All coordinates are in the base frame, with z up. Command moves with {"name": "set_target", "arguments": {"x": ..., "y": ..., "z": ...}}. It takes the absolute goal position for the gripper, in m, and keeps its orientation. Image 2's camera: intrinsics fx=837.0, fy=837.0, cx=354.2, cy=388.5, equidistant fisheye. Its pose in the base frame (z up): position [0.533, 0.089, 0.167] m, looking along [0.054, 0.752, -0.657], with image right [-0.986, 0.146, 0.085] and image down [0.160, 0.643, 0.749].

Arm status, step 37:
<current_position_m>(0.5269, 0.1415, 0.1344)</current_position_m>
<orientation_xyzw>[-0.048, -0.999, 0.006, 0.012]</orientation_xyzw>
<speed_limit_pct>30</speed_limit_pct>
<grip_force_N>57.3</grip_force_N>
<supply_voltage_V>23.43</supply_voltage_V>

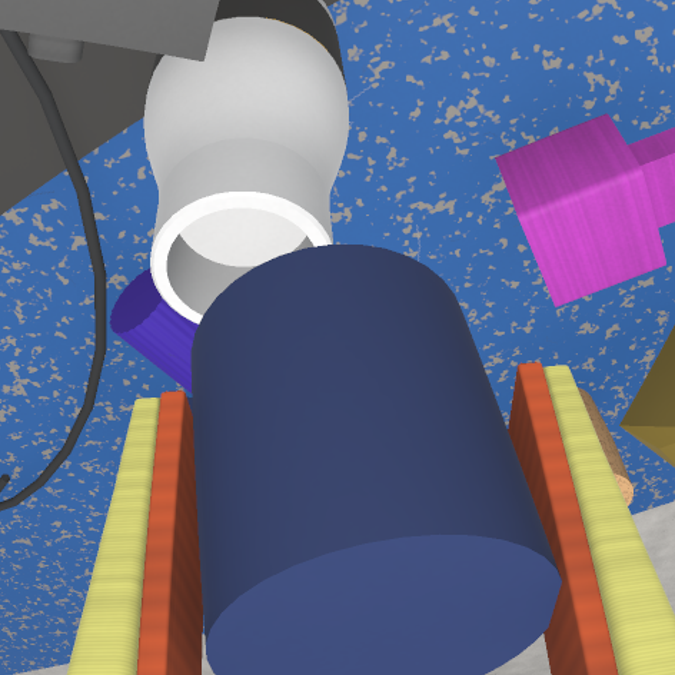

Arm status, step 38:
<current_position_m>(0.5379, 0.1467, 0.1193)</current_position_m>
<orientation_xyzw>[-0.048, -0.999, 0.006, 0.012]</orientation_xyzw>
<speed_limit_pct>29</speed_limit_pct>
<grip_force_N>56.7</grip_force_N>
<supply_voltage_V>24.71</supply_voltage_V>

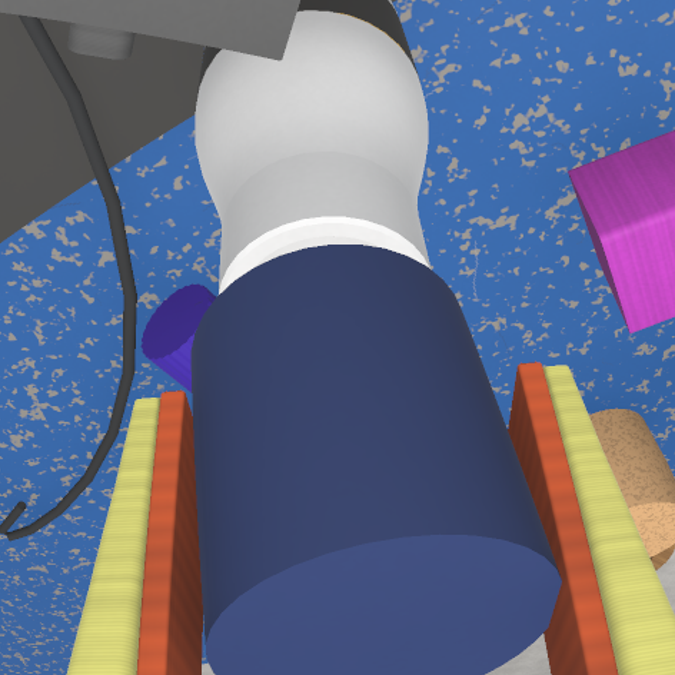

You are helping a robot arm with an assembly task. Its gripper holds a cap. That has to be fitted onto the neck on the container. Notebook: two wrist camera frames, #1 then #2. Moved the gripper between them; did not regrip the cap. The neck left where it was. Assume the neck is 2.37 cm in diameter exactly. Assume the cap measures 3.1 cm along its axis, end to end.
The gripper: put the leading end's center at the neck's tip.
{"name": "set_target", "arguments": {"x": 0.5380, "y": 0.1499, "z": 0.1090}}
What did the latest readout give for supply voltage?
24.71 V
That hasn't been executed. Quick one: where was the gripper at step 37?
(0.5269, 0.1415, 0.1344)
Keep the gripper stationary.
{"name": "set_target", "arguments": {"x": 0.5379, "y": 0.1467, "z": 0.1193}}
